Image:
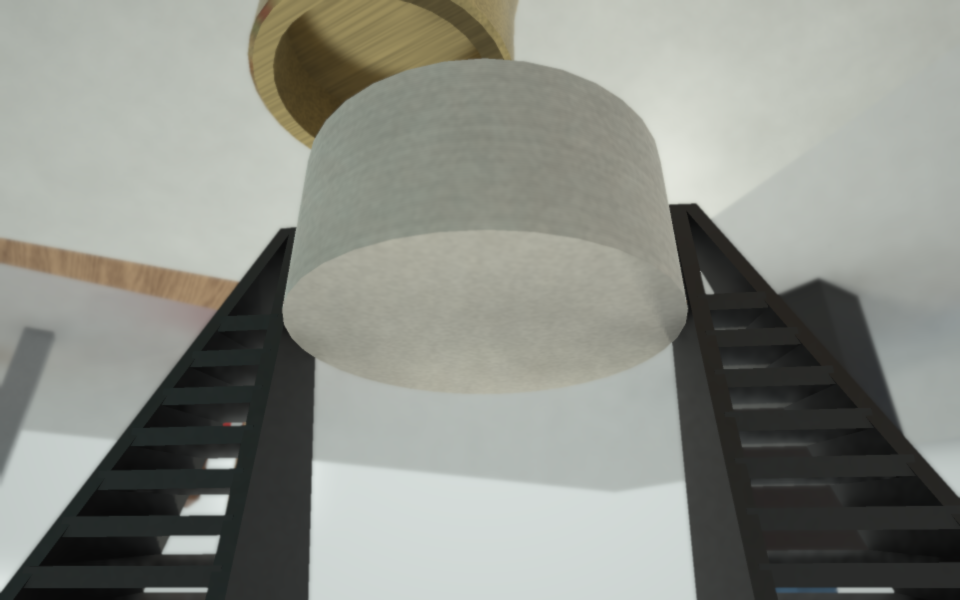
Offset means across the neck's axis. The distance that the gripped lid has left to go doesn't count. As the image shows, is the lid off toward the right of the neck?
Yes
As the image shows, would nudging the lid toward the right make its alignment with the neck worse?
Yes
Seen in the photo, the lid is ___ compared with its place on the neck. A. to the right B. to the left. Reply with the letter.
A
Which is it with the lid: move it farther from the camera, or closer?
Move it farther from the camera, 4.0 mm.
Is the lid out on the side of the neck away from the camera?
No
